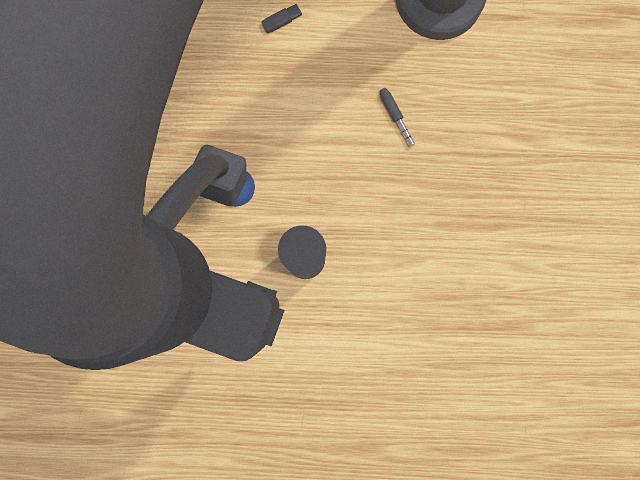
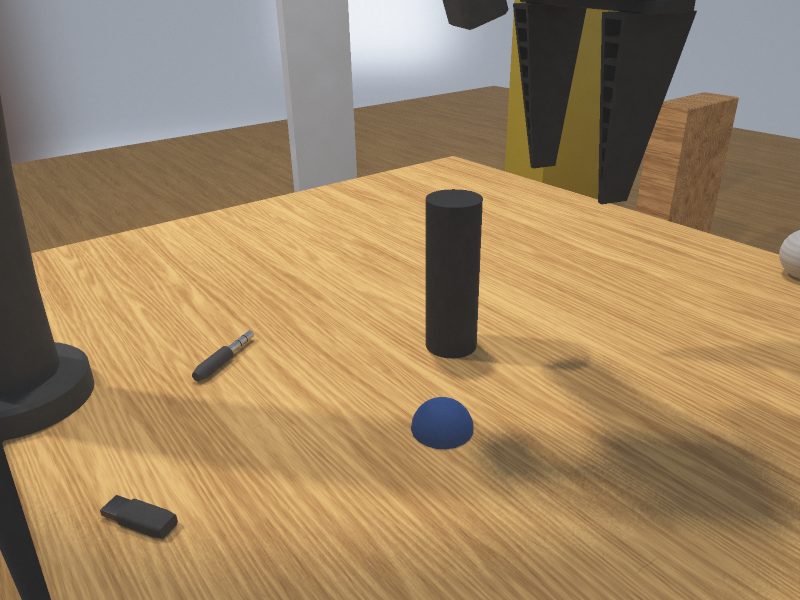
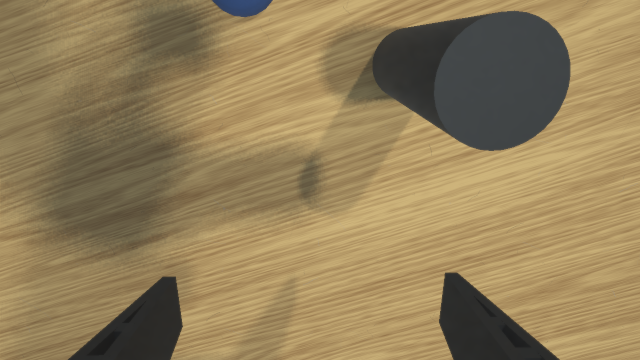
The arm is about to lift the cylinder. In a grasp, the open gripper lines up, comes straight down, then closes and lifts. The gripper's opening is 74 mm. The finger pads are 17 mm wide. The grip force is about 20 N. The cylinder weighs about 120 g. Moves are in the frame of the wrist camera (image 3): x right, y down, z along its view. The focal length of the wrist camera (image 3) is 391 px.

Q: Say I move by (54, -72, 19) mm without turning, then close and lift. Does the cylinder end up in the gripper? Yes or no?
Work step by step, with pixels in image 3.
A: Open fingertips: (365, 65) and (587, 65)
Their height above the table: 96 mm
Way in: clear.
The fingers overlap it by 20 mm from their tips.
Width at the pads: 38 mm
Once gripped, the pads press on it head-on.
Weight: about 120 g
Center of mass: (438, 71), 4 mm horizontally from the middle of where it's gripped
The pads can hold that.
Answer: Yes

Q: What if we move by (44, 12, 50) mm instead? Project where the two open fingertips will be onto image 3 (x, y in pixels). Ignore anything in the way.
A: (332, 294) and (511, 291)

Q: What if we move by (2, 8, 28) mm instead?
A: (213, 300) and (422, 297)

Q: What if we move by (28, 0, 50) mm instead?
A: (291, 263) and (471, 261)

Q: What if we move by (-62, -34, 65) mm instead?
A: (93, 181) and (259, 179)

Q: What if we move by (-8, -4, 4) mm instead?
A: (154, 282) and (408, 279)

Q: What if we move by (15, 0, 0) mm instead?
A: (234, 302) and (495, 298)

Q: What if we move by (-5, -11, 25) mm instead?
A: (190, 246) and (404, 244)
